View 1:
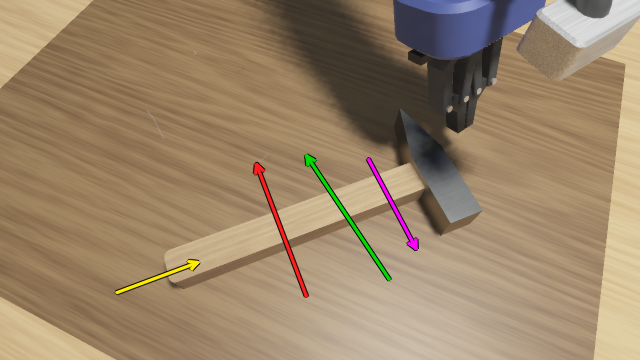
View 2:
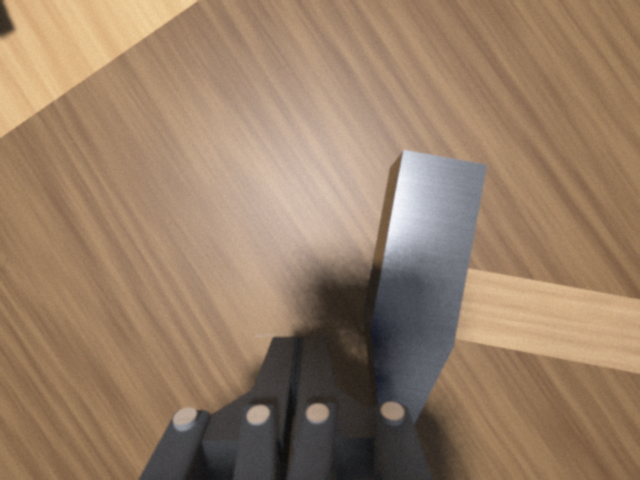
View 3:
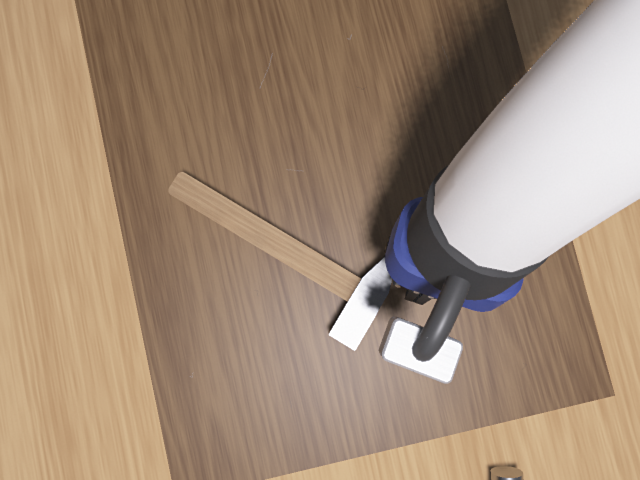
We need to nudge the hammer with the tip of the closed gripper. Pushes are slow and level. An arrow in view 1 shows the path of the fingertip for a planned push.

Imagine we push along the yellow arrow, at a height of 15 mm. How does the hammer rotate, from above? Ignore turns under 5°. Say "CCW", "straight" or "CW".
straight
